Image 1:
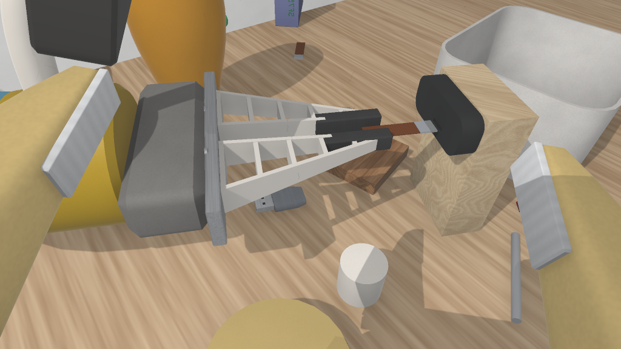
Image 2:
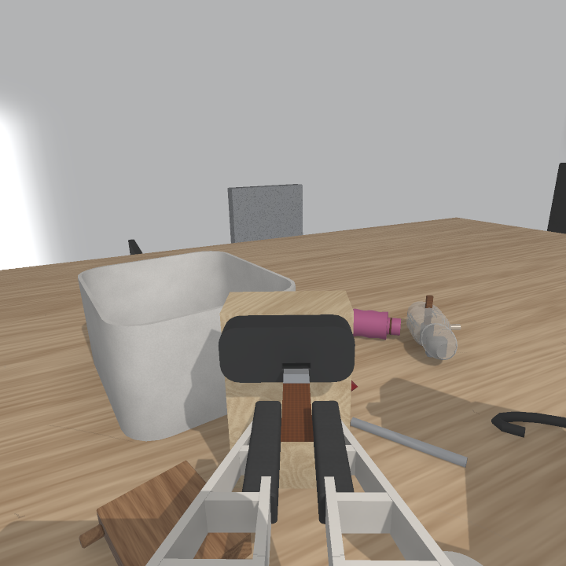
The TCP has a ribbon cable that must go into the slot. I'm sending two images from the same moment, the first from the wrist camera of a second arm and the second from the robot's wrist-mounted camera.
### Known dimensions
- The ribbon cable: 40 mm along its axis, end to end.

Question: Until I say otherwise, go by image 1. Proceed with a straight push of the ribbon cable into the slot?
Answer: Yes. It's lined up and straight, so guide it straight in.
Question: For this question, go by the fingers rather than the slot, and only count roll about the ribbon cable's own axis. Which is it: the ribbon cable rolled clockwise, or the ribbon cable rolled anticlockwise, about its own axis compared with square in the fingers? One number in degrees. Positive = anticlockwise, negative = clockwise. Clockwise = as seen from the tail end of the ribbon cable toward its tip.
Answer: 0
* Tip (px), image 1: (433, 125)
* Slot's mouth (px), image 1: (437, 124)
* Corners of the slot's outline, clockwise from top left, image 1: (433, 117), (441, 129), (440, 132), (432, 120)
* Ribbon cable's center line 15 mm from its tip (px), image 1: (408, 128)
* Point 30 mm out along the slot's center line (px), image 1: (385, 130)
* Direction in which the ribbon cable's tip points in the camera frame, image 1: [0.98, -0.11, 0.16]
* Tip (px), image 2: (296, 369)
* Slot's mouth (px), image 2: (296, 366)
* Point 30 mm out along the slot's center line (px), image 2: (296, 413)
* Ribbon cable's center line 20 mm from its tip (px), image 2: (296, 400)
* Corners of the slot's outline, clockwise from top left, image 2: (282, 363), (310, 363), (310, 368), (282, 369)
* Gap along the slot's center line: 2 mm
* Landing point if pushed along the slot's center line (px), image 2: (296, 367)
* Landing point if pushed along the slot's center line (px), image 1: (436, 125)
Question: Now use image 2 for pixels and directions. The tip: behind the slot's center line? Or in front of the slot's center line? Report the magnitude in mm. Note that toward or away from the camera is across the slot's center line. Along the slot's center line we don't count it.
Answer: 1 mm behind
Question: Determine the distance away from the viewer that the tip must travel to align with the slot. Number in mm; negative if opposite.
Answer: -1
